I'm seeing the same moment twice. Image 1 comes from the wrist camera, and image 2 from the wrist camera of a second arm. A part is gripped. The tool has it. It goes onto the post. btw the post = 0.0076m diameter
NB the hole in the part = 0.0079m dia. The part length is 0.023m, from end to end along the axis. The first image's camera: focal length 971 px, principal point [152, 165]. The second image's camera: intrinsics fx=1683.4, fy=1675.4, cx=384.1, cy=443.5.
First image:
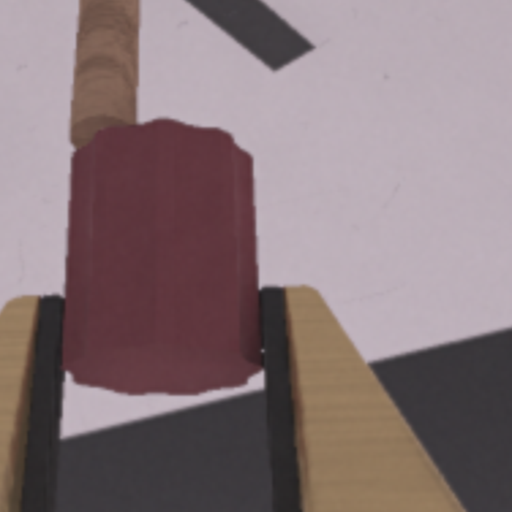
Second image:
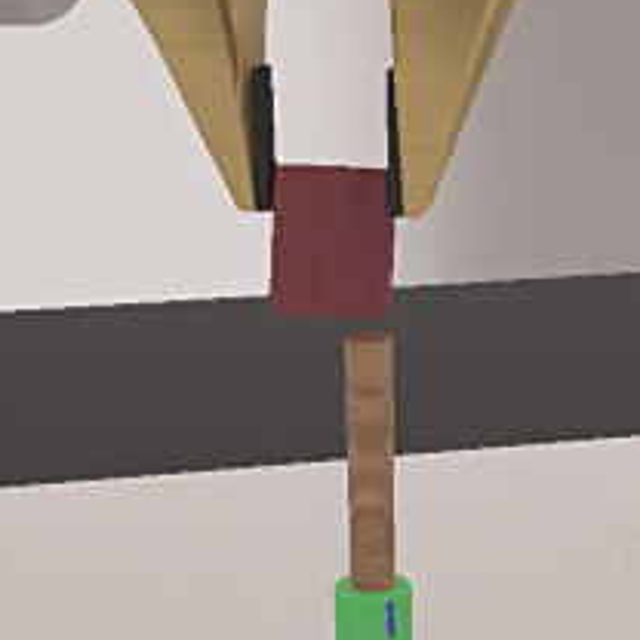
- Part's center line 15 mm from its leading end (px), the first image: [161, 291]
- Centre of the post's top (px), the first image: [102, 137]
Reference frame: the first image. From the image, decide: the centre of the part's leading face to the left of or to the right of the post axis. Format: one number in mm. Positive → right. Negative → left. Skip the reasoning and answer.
6.6
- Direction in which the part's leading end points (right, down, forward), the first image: [0.01, -0.89, 0.45]
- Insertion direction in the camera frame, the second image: [0.01, 0.95, 0.31]
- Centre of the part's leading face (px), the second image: [329, 313]
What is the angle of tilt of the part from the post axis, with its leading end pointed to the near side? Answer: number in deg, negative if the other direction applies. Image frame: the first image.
11
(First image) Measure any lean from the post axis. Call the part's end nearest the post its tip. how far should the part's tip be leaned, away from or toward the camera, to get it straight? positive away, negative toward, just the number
+11°
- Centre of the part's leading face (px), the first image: [161, 161]
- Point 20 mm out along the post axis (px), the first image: [94, 293]
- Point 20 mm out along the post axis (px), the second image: [366, 213]
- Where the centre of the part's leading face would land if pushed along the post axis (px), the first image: [162, 136]
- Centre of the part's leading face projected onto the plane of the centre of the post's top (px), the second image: [329, 334]
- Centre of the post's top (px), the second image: [368, 337]
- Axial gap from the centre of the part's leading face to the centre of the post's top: 3.5 mm
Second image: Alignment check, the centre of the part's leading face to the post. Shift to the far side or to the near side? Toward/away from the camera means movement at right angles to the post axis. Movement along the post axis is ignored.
Near side
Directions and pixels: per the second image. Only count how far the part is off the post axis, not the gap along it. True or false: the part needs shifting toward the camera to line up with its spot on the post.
True
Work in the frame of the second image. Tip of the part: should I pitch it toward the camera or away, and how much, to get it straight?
Away, 10°
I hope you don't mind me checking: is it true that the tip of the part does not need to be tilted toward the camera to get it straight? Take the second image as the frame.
Yes
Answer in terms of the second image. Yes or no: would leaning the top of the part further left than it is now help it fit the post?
yes
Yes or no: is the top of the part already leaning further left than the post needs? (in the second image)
no
